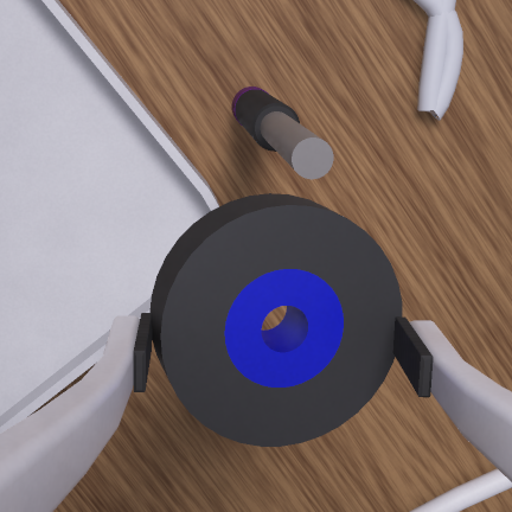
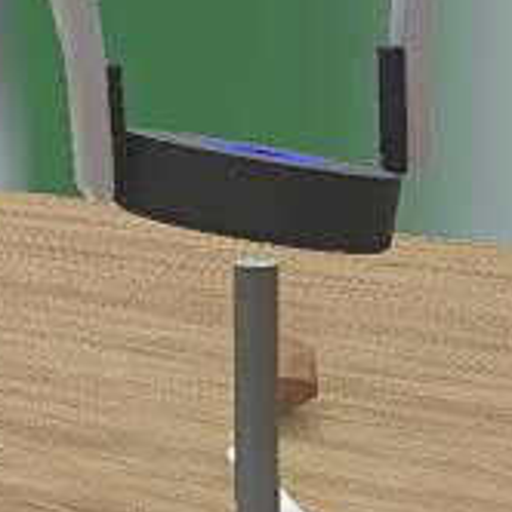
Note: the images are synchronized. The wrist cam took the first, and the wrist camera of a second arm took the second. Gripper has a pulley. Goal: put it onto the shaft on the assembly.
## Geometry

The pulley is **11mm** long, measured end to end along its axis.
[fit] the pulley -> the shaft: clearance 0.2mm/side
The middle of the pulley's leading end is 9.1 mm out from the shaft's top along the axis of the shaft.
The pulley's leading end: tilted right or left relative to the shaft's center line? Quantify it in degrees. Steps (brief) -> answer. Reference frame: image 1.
Leading end at (264, 308)
10 mm back along its center line: (283, 328)
If it were straight, that would be at (272, 328)
The difference has a component of 11.5 px right
At about 6.53 px/mm, that's 11.5 / 6.53 = 1.8 mm
Its rear end leans asin(1.8 / 10) = 10° that way, so its leading end points left
Answer: 10° left

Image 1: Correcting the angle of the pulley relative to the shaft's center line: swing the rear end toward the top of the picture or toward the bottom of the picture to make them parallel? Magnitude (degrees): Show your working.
Leading end at (264, 308)
10 mm back along its center line: (283, 328)
If it were straight, that would be at (272, 328)
The difference has a component of 0.3 px toward the top of the picture
At about 6.25 px/mm, that's 0.3 / 6.25 = 0.0 mm
Its rear end leans asin(0.0 / 10) = 0° that way
Answer: 0°

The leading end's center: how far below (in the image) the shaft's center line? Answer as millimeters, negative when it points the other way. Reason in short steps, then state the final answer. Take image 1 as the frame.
Leading end at (264, 308), shaft at (312, 158)
Gap along the axis ≈ 9.1 mm
Pushed straight on, it lands at (258, 292)
Its miss has a component of 133.4 px toward the bottom of the picture
Scale that way ≈ 5.72 px/mm
Offset = 133.4 / 5.72 = 23.3 mm
Answer: 23.3

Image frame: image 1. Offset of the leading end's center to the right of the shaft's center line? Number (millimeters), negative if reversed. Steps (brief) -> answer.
Leading end at (264, 308), shaft at (312, 158)
Gap along the axis ≈ 9.1 mm
Pushed straight on, it lands at (258, 292)
Its miss has a component of 50.8 px left
Scale that way ≈ 5.84 px/mm
Offset = 50.8 / 5.84 = 8.7 mm
Answer: -8.7
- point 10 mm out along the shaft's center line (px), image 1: (323, 167)
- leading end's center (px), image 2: (252, 228)
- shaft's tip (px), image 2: (256, 262)
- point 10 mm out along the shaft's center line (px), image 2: (255, 197)
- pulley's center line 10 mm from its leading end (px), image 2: (264, 156)
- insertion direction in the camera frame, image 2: [-0.01, 0.96, 0.29]
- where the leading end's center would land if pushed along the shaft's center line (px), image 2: (253, 293)

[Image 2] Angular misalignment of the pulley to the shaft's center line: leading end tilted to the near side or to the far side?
near side

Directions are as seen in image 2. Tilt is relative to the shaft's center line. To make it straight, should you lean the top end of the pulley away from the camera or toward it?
toward

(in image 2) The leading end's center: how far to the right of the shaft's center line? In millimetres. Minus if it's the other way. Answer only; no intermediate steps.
-0.5

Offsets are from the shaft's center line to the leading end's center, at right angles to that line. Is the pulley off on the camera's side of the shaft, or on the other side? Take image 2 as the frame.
the camera's side

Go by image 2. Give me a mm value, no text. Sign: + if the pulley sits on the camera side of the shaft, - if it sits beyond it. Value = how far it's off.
24.9
